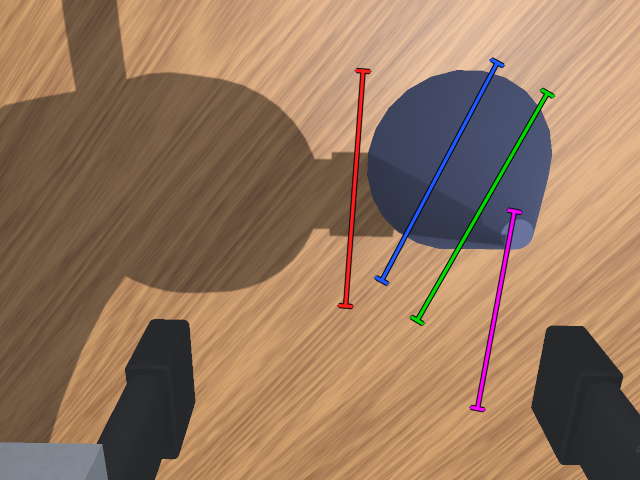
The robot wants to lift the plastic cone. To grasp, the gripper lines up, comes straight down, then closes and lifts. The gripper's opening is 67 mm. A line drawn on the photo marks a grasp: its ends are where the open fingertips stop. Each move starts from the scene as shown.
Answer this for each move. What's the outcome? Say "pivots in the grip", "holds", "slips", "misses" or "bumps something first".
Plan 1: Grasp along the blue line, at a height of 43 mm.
slips
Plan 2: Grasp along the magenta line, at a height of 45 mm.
bumps something first
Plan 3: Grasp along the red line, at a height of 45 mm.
misses
